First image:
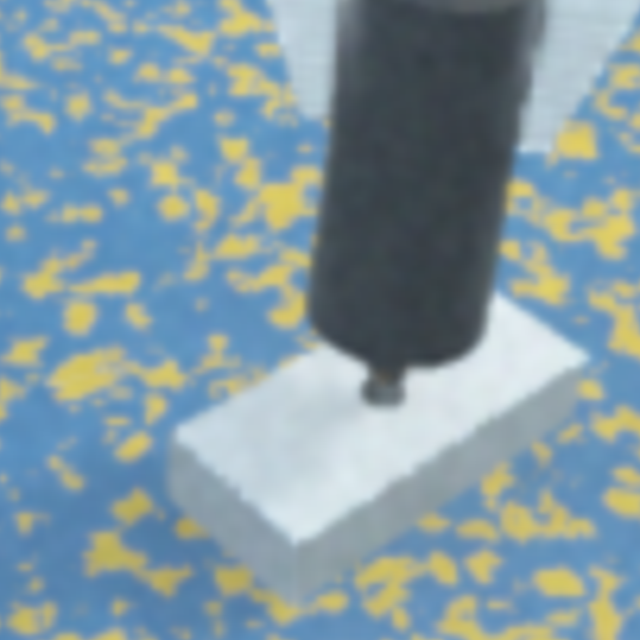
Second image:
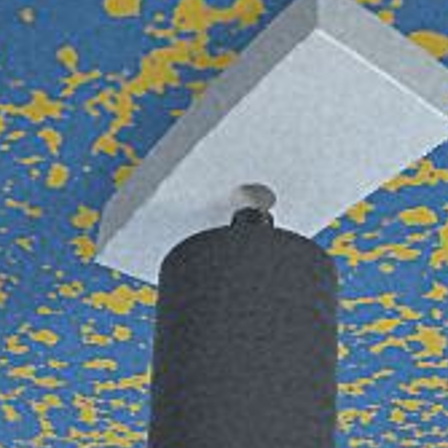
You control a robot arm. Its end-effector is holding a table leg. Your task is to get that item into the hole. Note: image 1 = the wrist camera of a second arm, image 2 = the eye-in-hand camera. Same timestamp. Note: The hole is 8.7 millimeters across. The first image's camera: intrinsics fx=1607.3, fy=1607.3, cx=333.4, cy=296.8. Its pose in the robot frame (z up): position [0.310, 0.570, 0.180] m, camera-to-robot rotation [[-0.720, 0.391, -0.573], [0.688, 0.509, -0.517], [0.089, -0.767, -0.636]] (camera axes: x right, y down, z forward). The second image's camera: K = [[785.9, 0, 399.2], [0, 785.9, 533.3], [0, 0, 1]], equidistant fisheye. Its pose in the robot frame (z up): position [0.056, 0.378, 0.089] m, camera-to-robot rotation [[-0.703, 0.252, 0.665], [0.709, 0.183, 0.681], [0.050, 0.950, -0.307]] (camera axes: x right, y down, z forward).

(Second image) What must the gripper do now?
It's lined up and straight, so push it straight in.

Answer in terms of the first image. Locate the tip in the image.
[387, 371]

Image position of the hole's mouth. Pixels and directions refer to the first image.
[382, 392]

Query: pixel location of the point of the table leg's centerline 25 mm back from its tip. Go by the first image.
[404, 259]

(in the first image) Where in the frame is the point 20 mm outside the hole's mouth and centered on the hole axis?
[395, 305]

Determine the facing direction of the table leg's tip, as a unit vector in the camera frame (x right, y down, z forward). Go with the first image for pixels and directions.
[-0.09, 0.76, 0.64]

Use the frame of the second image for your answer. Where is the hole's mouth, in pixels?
[252, 198]

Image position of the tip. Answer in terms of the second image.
[252, 219]

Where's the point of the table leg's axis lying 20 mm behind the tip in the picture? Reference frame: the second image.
[247, 308]

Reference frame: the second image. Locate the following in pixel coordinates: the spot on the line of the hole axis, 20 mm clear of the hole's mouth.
[247, 283]

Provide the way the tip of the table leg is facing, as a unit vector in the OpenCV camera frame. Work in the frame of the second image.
[-0.05, -0.95, 0.30]

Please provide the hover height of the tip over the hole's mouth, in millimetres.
5.1

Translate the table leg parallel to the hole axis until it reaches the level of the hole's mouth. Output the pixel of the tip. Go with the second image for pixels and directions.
[254, 199]

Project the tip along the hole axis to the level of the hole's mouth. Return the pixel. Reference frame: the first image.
[384, 393]

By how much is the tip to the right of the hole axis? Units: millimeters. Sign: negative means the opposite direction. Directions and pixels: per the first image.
+0.2

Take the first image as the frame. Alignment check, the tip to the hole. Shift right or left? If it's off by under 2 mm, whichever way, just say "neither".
neither
